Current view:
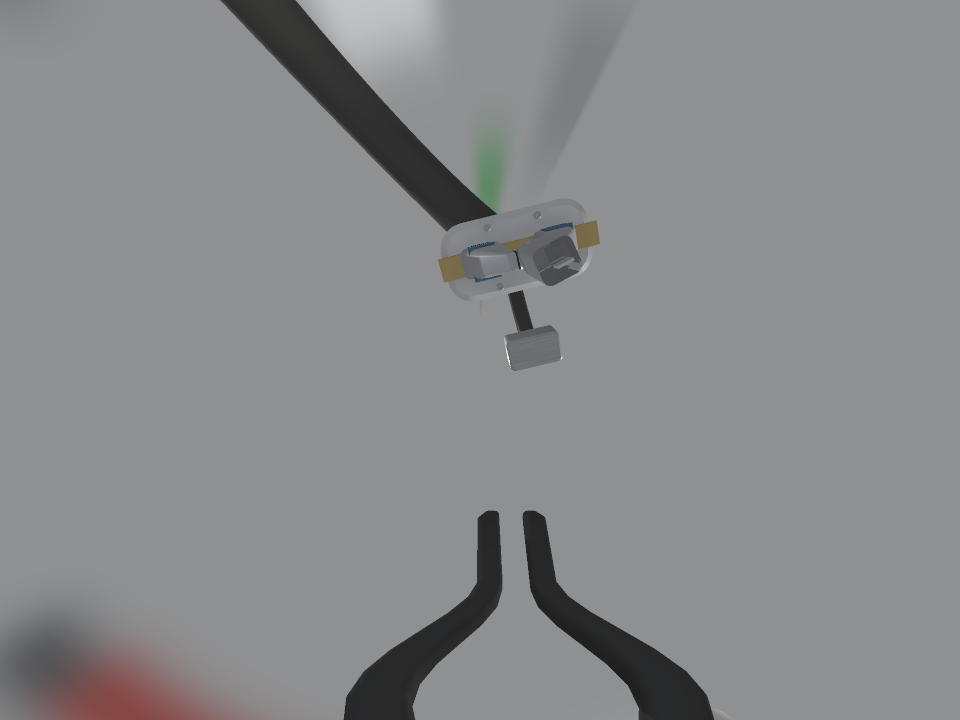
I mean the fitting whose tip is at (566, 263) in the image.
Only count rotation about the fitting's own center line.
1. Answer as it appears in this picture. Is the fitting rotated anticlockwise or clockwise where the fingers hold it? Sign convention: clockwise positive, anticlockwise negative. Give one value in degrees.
-15
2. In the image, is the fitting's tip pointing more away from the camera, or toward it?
Toward
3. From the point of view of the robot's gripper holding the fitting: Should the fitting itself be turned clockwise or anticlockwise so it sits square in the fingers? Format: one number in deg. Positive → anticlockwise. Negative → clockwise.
15
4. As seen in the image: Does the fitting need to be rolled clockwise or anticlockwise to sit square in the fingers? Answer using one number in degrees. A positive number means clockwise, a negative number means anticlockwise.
15
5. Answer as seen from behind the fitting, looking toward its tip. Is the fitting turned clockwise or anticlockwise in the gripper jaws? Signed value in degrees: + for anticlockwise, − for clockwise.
-15
